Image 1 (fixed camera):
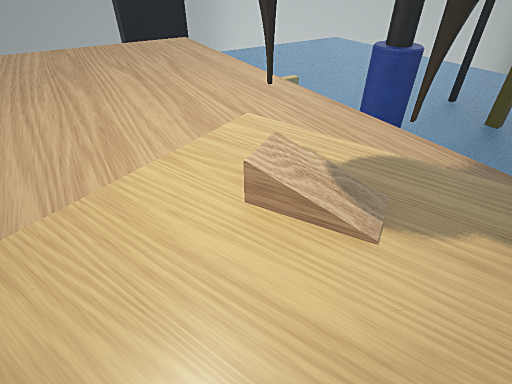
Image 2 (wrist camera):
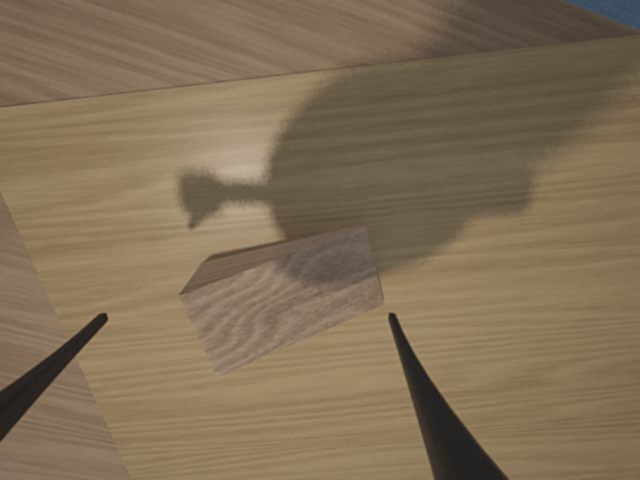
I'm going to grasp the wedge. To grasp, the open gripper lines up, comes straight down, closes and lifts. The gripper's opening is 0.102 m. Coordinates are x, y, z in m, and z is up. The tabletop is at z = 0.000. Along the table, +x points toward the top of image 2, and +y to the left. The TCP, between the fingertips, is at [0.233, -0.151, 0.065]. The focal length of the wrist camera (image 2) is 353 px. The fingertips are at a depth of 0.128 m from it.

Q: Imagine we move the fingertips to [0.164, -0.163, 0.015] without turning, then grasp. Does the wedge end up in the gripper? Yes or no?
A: No

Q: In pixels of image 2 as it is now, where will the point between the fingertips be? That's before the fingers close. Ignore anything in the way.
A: [294, 366]

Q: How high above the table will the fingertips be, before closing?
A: 0.015 m

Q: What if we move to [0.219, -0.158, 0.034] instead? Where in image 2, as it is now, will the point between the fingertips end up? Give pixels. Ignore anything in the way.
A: [276, 301]

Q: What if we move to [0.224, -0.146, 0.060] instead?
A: [239, 327]
